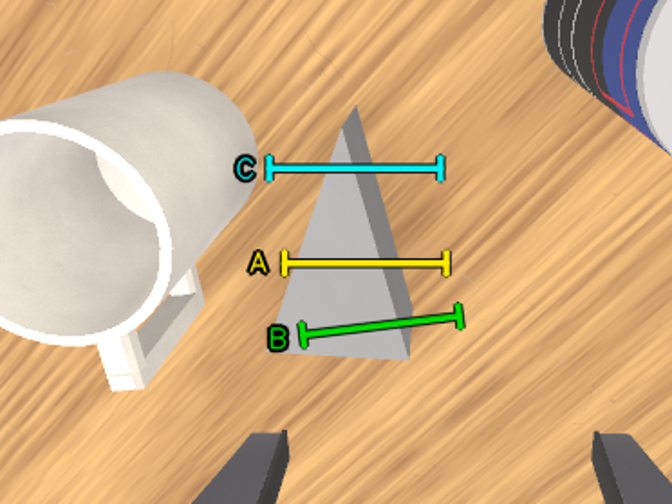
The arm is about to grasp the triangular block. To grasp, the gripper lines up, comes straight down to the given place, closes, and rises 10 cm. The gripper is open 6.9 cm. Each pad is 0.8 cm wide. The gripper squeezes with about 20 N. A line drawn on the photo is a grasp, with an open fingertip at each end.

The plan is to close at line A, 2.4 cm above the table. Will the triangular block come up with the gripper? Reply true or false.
true
